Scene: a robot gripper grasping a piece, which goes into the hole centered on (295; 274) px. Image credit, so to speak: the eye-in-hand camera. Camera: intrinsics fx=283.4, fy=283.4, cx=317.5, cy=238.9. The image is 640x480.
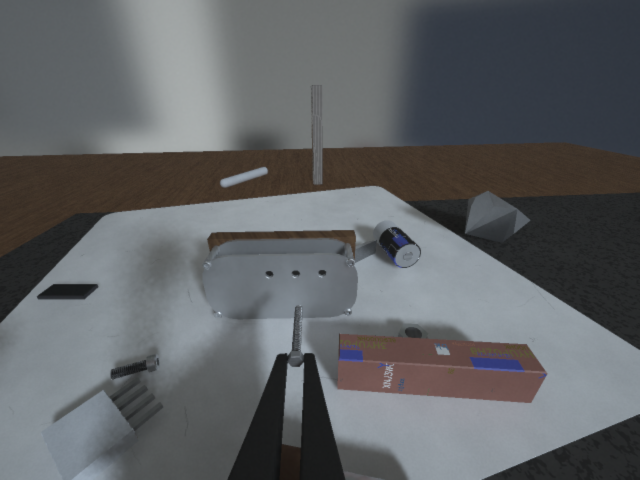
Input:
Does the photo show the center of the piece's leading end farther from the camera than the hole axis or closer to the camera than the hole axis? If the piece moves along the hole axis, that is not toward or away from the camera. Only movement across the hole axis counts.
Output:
closer
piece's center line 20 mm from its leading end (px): [296, 339]
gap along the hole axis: 43 mm
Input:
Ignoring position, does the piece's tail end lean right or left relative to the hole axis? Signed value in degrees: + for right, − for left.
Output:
0
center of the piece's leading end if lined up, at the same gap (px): [291, 322]
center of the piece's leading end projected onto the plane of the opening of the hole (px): [301, 261]
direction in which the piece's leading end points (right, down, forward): [-0.02, -0.47, 0.88]
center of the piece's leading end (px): [298, 307]
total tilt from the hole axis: 0°
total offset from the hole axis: 11 mm
